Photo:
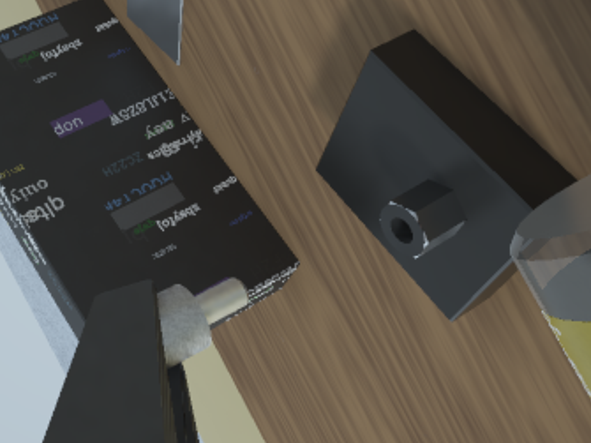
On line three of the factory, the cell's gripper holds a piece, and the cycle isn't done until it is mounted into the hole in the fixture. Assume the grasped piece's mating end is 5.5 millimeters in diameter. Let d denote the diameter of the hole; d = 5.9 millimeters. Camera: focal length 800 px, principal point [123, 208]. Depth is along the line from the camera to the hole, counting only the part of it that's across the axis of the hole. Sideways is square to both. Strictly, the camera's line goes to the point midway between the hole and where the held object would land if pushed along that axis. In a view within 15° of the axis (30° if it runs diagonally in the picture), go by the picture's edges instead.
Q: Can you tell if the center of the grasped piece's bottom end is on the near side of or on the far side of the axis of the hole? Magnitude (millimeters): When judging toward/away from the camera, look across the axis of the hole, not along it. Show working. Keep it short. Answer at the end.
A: Tip at [242, 289], hole at [401, 230]
Gap along the axis ≈ 38.9 mm
Pushed straight in, it lands at [400, 198]
Its miss has a component of 16.6 px to the near side
Scale that way ≈ 3.08 px/mm
Offset = 16.6 / 3.08 = 5.4 mm
Answer: Near side, 5.4 mm
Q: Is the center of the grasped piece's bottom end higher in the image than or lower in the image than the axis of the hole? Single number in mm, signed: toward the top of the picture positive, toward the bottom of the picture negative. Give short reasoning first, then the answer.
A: Tip at [242, 289], hole at [401, 230]
Gap along the axis ≈ 38.9 mm
Pushed straight in, it lands at [400, 198]
Its miss has a component of 28.2 px toward the top of the picture
Scale that way ≈ 5.15 px/mm
Offset = 28.2 / 5.15 = 5.5 mm
Answer: 5.5
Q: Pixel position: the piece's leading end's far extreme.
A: [238, 292]
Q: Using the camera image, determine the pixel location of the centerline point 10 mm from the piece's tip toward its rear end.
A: [195, 313]
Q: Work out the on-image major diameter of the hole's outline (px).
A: 30 px
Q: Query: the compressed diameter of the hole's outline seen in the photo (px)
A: 17 px
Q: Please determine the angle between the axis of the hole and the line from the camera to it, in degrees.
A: 55°
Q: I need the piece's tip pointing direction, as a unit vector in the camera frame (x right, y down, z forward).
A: [0.86, -0.38, 0.34]
